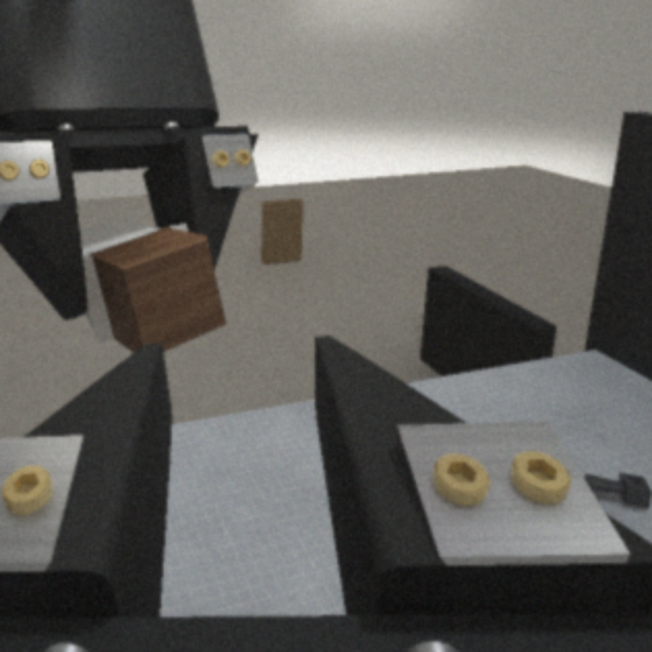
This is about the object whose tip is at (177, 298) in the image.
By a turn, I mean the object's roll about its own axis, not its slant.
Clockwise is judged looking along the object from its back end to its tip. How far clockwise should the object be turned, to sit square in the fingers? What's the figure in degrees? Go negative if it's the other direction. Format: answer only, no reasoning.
-12
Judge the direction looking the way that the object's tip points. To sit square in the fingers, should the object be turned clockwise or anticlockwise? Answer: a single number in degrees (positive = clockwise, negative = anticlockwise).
-12
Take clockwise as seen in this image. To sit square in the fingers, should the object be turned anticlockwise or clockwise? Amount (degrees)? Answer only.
Clockwise, 12 degrees
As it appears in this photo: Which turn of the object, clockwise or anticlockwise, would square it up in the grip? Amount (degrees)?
Clockwise, 12 degrees
